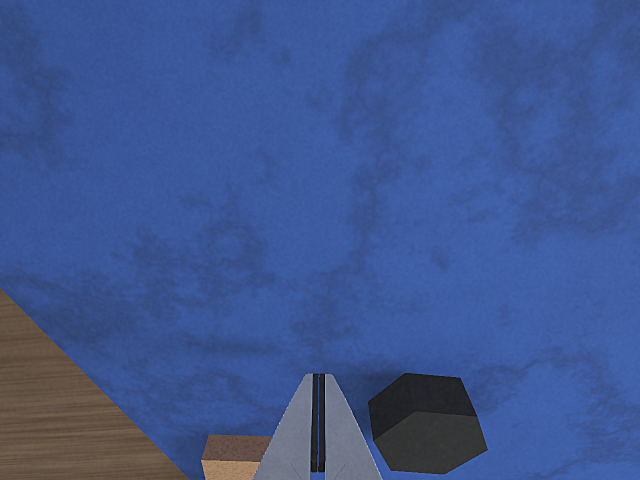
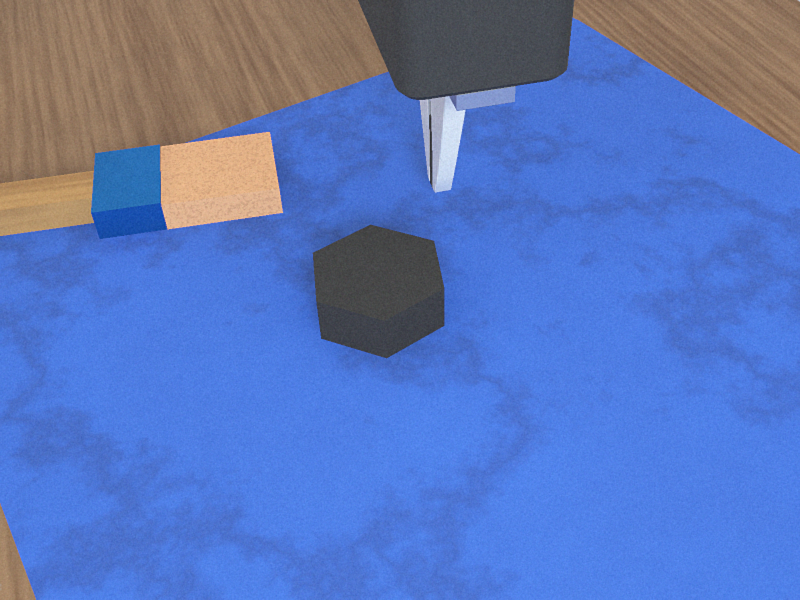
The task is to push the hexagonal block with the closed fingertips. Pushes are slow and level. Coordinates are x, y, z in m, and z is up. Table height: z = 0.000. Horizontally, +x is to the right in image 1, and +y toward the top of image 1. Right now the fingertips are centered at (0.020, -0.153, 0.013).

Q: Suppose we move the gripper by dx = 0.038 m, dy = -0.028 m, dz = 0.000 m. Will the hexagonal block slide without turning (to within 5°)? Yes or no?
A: Yes

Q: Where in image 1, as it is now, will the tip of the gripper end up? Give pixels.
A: (409, 424)

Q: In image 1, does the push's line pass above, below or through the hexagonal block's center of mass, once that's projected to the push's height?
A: Through it

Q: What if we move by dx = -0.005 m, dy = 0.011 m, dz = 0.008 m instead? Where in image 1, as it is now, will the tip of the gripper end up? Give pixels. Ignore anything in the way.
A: (304, 375)

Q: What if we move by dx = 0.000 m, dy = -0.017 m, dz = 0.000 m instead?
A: (319, 406)

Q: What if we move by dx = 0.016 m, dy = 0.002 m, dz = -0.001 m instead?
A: (360, 374)

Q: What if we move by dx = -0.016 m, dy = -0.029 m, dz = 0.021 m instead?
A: (274, 479)

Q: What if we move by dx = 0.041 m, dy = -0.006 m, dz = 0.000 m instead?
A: (423, 389)

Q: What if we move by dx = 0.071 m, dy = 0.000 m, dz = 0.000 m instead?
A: (506, 379)
